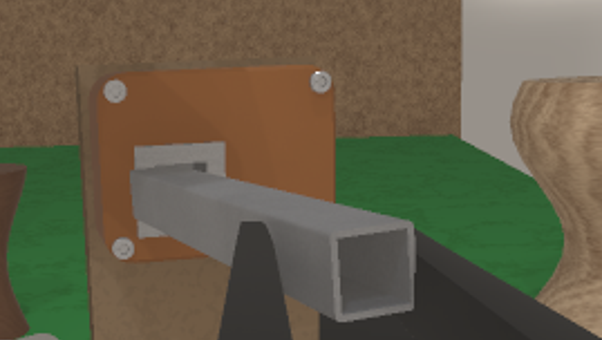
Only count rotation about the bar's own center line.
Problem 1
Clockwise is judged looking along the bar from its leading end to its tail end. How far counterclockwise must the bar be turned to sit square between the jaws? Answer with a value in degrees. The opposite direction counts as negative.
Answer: 5

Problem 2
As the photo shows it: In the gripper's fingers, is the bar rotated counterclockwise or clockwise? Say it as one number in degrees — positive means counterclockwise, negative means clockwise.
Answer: 5
